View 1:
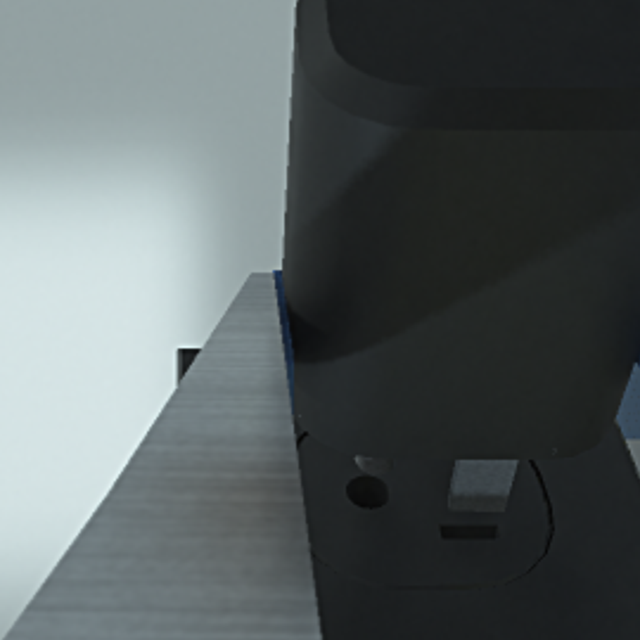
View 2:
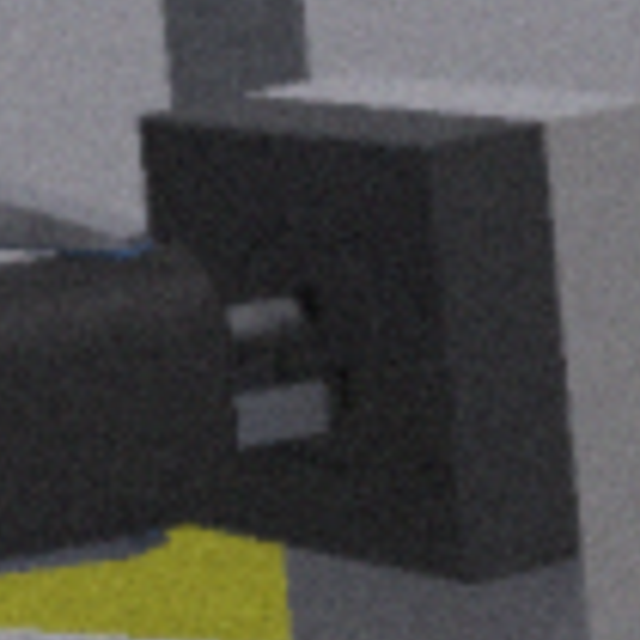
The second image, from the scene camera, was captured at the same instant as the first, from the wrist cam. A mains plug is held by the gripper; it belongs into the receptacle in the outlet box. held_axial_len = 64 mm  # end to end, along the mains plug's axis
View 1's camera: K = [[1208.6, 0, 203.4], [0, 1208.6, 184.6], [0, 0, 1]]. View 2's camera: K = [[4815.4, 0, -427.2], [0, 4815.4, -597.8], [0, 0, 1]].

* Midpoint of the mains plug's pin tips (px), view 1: [424, 461]
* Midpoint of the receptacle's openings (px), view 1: [416, 491]
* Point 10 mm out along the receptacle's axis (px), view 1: [424, 430]
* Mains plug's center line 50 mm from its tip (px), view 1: [485, 134]
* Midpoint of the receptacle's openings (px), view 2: [309, 347]
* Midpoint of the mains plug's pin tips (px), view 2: [295, 359]
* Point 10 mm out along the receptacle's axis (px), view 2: [251, 360]
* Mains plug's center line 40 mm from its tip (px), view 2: [33, 405]
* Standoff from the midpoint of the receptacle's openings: 3.6 mm
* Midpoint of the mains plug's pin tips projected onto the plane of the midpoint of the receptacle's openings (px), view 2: [316, 354]
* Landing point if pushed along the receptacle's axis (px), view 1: [421, 482]
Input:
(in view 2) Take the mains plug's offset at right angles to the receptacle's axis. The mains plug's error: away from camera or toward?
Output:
Toward the camera.
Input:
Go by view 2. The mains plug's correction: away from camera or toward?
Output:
Away from the camera.
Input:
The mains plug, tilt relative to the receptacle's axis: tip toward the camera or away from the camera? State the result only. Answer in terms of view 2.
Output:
Toward
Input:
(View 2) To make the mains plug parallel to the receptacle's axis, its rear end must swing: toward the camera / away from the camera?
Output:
Toward
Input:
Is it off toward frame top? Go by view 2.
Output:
No
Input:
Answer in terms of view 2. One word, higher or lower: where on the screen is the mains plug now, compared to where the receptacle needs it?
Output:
lower
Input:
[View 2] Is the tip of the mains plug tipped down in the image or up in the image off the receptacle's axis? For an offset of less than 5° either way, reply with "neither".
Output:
neither
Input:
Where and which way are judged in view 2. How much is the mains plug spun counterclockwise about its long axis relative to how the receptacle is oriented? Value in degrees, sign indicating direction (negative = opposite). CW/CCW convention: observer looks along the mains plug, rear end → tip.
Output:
-2
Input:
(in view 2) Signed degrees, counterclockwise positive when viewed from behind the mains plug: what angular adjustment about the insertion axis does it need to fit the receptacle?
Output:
+2
